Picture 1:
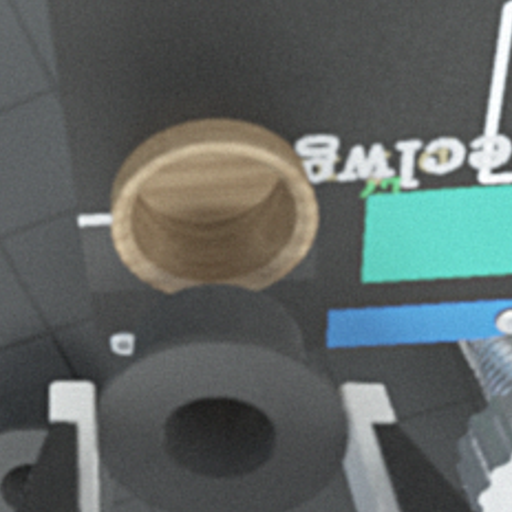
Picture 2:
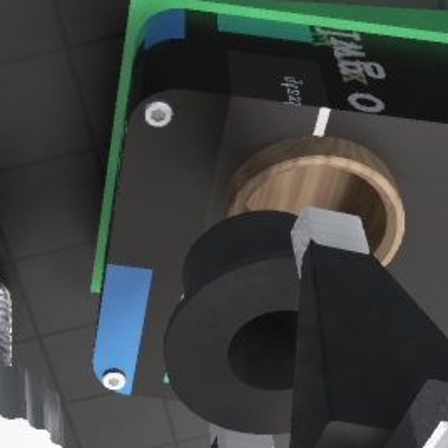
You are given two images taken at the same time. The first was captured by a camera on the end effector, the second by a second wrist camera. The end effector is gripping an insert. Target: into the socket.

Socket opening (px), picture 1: [213, 227]
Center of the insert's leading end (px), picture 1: [216, 349]
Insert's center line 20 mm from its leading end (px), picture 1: [218, 437]
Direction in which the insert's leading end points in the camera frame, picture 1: [0.13, -0.53, 0.84]
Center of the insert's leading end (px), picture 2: [258, 274]
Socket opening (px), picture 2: [314, 230]
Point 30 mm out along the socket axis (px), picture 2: [335, 340]
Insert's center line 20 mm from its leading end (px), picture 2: [279, 350]
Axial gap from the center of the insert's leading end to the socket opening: 16.9 mm
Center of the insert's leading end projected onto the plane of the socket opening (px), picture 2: [252, 217]
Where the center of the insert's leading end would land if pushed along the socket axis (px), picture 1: [208, 281]

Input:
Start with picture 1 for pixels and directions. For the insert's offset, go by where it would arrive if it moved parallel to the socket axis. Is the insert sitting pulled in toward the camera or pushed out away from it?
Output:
Pushed out away from the camera, 12.5 mm.

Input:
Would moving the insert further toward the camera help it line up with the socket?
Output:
Yes

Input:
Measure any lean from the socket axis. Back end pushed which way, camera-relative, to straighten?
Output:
Away from the camera.
